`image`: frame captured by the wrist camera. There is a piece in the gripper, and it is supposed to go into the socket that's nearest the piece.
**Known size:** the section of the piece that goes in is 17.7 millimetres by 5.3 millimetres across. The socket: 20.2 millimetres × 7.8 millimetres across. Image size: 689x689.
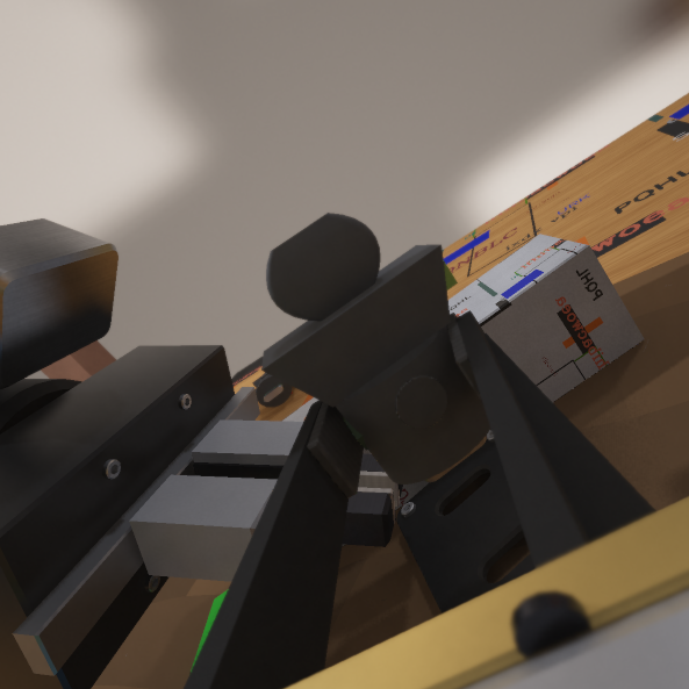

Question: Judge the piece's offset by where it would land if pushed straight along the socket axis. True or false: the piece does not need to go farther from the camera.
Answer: False

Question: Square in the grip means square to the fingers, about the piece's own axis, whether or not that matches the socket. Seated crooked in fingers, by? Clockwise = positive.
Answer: -17.0°

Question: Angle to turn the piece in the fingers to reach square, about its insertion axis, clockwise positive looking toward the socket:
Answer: +17.0°

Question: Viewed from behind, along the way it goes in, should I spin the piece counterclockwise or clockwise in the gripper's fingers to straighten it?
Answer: clockwise

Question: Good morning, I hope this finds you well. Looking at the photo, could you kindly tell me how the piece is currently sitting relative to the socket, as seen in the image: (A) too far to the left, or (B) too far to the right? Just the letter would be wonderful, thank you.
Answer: B

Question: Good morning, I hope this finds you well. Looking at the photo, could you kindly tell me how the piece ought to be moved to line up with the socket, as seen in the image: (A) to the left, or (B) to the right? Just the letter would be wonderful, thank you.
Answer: A

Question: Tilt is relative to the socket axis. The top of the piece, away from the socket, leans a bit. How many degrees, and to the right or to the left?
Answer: 3.4° to the right

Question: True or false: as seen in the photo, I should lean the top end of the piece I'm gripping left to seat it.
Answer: True
